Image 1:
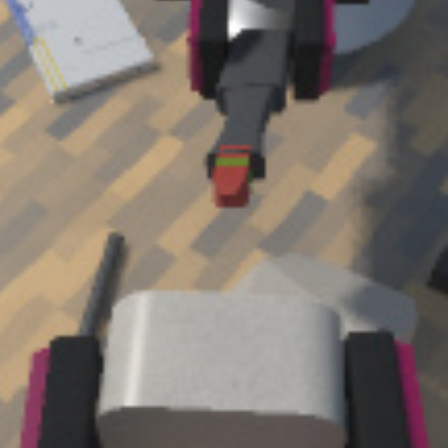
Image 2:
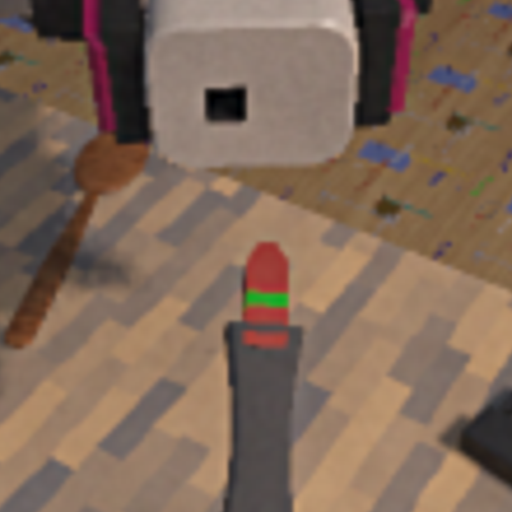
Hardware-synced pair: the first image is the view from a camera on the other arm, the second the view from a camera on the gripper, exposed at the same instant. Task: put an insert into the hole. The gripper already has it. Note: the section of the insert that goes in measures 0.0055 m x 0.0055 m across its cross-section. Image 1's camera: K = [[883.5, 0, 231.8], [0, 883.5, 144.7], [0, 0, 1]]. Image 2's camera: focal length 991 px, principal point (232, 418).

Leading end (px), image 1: (227, 201)
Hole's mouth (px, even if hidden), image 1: (254, 340)
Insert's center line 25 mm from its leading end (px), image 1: (242, 135)
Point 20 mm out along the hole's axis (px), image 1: (258, 222)
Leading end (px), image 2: (266, 245)
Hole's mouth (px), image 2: (225, 105)
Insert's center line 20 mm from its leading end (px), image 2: (261, 389)
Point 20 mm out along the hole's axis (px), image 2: (227, 194)
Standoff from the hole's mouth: 26.4 mm
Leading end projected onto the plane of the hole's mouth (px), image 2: (260, 124)
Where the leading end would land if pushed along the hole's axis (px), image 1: (218, 350)

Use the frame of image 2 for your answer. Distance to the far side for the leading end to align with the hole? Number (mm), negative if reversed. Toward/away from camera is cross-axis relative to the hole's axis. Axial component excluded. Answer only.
-3.6

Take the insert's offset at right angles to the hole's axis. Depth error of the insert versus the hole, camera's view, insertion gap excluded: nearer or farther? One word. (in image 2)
farther

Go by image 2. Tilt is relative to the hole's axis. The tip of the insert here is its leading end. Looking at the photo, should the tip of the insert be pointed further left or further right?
It should be pointed further left.

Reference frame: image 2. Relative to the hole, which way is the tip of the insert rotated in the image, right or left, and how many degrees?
Right, 4 degrees

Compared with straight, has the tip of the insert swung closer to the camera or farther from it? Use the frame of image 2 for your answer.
closer

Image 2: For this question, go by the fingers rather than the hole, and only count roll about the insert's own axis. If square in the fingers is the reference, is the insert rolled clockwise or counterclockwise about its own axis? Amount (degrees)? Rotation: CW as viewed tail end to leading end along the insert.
Can't tell exactly from this view: probably between 24 degrees clockwise and 10 degrees counterclockwise. I'd look again from closer, or from another side.

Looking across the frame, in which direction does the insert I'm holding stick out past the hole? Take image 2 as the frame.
To the right.

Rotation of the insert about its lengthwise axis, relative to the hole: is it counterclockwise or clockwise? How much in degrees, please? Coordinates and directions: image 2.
Unclear from this view: probably between 27 degrees clockwise and 7 degrees counterclockwise. I'd look again from closer, or from another side.

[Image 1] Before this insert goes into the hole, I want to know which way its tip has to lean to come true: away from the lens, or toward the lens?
Away from the lens
